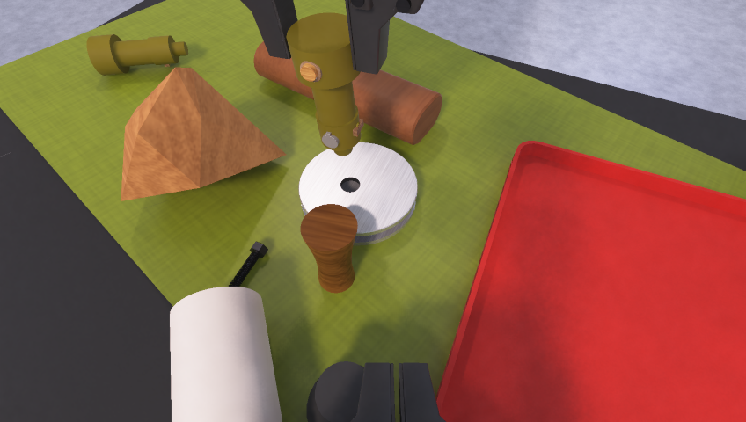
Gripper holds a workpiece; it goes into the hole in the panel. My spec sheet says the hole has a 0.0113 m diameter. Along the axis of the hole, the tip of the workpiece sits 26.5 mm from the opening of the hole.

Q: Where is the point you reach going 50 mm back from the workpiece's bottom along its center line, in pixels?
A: (328, 63)

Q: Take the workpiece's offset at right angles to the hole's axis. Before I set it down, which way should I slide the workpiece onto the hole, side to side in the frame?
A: Right

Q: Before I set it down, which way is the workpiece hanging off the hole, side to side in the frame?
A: Left

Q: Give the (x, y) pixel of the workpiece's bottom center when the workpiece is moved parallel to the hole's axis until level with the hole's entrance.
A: (346, 183)

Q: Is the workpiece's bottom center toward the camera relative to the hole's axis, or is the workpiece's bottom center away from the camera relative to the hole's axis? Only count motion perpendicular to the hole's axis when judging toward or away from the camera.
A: away

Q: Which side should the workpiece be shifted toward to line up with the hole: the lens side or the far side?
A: the lens side

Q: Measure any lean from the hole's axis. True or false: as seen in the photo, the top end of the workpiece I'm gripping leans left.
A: True

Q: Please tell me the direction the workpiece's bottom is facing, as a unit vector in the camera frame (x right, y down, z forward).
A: [0.06, 0.57, 0.82]

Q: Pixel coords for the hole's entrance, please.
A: (350, 184)

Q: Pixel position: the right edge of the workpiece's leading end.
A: (352, 148)

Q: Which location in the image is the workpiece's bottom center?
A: (343, 149)

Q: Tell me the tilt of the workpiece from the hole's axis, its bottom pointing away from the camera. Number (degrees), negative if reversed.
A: +1

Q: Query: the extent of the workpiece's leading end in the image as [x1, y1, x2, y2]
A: [334, 142, 352, 156]
